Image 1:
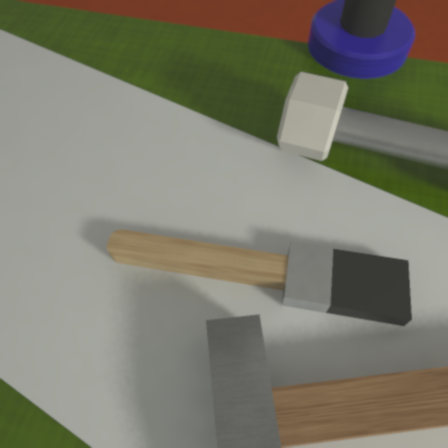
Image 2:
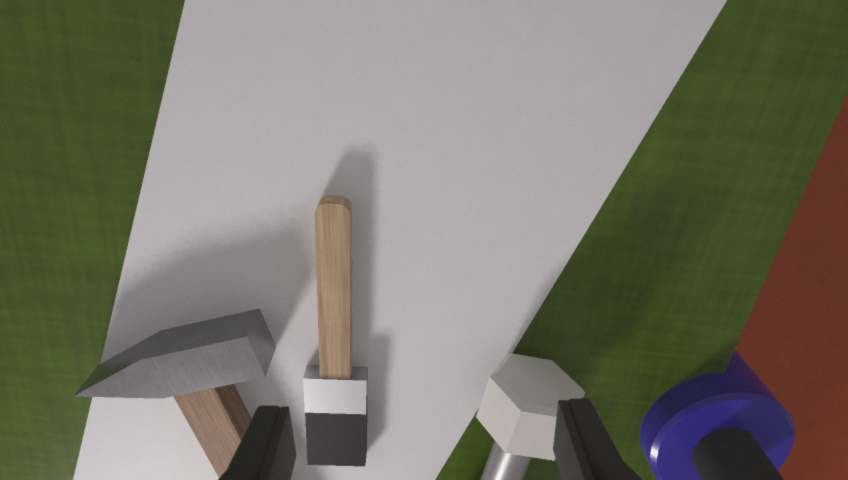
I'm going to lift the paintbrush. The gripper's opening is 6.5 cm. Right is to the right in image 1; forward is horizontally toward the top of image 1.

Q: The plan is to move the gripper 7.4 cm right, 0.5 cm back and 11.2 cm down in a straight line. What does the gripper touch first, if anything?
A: Nothing
